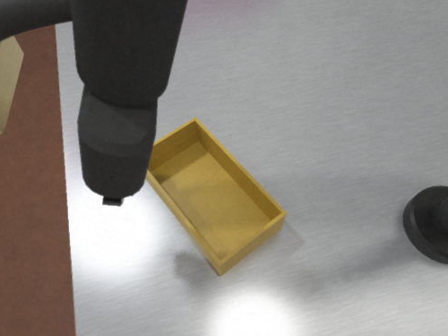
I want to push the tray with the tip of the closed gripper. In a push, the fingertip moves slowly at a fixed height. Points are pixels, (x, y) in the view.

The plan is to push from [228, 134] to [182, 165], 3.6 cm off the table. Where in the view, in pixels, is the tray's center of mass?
[208, 194]

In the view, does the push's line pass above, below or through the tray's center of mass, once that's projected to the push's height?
Above it

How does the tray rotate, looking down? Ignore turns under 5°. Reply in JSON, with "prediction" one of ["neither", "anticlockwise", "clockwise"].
{"prediction": "anticlockwise"}
